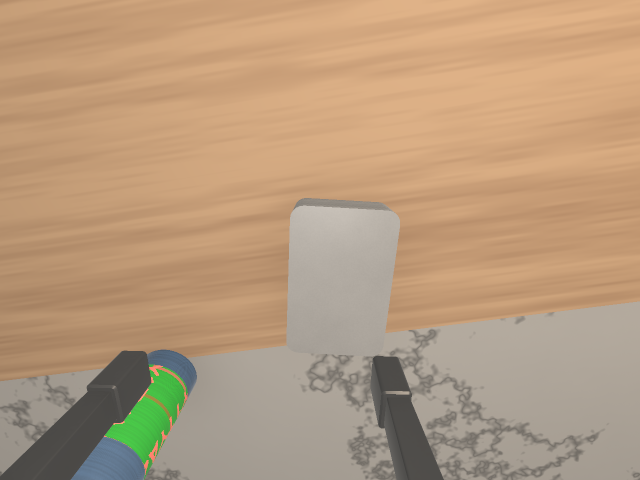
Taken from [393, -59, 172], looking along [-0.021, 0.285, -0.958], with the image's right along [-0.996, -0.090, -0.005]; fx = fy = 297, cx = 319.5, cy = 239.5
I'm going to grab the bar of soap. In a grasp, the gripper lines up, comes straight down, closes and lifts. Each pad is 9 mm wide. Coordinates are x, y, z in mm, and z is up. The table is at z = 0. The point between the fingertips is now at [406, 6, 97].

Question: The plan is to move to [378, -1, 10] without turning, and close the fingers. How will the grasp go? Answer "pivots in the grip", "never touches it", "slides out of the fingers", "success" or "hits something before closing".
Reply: success

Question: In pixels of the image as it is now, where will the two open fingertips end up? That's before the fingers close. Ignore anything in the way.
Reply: [281, 256] and [397, 258]
